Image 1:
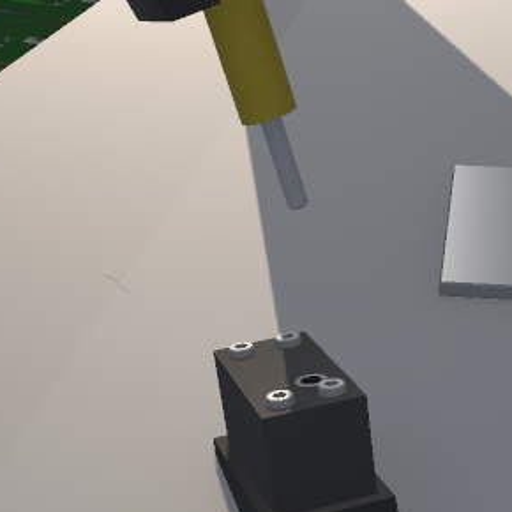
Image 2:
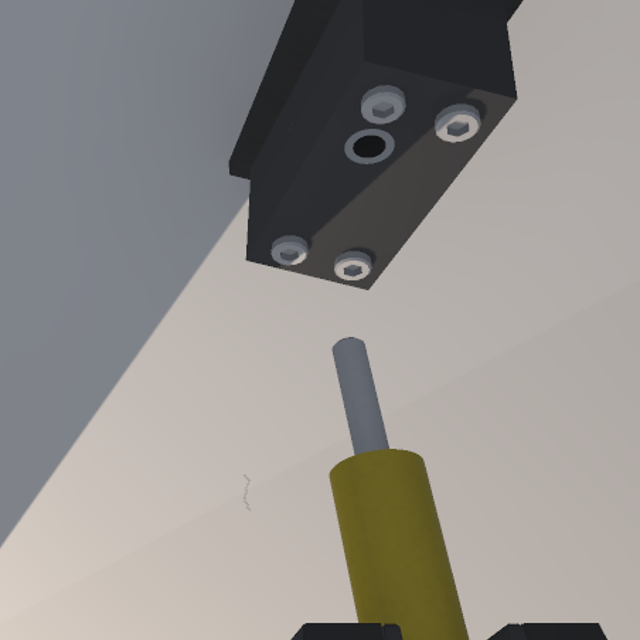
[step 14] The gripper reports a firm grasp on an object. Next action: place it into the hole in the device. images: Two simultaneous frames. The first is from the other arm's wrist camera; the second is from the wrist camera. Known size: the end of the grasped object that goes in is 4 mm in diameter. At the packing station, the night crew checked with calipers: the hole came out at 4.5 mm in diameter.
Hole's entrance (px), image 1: [311, 380]
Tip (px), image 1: [299, 206]
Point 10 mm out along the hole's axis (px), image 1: [304, 333]
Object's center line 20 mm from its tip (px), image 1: [265, 104]
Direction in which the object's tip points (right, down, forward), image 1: [0.28, 0.83, 0.48]
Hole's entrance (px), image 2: [369, 146]
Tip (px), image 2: [347, 343]
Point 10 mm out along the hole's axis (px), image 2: [370, 197]
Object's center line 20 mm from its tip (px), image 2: [379, 485]
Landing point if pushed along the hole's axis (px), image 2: [345, 152]
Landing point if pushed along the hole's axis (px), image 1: [320, 374]
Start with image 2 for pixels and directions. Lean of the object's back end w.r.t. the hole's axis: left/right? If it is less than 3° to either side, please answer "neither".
Right
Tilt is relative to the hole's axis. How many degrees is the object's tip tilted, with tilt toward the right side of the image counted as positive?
-10°
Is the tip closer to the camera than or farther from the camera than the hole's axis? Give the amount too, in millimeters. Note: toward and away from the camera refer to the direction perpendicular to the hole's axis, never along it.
0.7 mm farther
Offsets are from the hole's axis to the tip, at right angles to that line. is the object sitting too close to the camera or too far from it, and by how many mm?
too far from the camera, 0.7 mm
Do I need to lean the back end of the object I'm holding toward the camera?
Yes.
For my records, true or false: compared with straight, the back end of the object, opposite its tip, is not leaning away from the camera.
False
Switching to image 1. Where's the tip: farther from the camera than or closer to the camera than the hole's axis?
Farther
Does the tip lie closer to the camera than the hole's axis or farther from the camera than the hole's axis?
Farther
